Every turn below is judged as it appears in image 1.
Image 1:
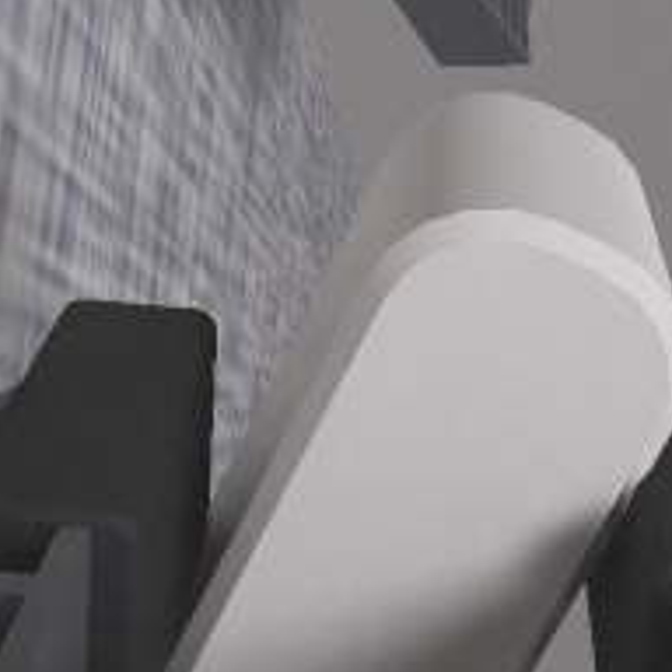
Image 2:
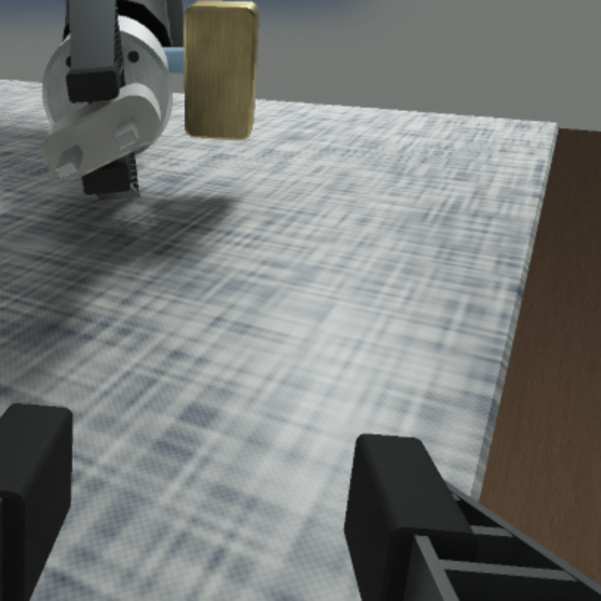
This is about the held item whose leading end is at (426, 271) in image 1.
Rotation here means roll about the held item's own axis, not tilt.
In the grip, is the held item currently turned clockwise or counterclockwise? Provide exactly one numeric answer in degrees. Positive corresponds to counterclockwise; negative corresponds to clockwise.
-21
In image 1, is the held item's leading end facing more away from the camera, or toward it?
Away
